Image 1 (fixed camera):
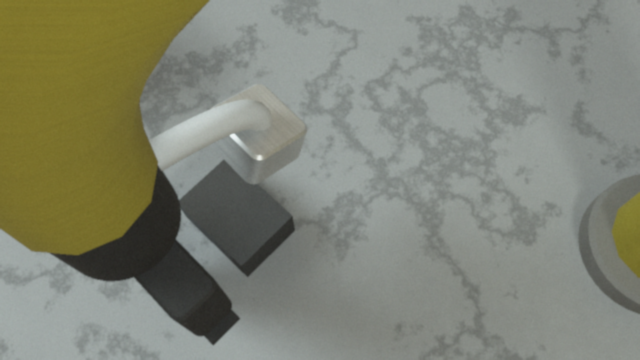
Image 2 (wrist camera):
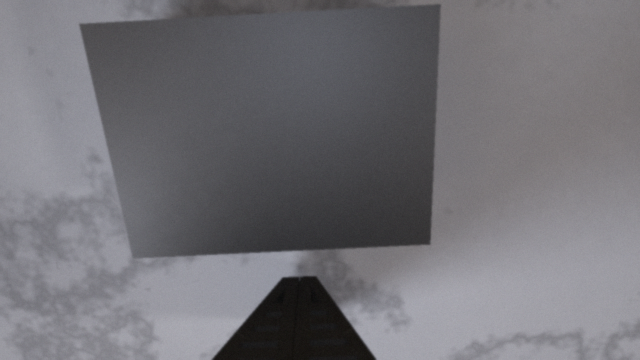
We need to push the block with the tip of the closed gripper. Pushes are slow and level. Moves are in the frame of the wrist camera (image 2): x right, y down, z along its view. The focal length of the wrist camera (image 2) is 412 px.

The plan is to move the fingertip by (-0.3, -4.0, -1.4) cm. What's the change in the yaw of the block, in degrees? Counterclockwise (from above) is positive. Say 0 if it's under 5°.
0

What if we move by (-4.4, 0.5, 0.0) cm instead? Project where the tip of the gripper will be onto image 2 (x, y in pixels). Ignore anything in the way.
(144, 322)
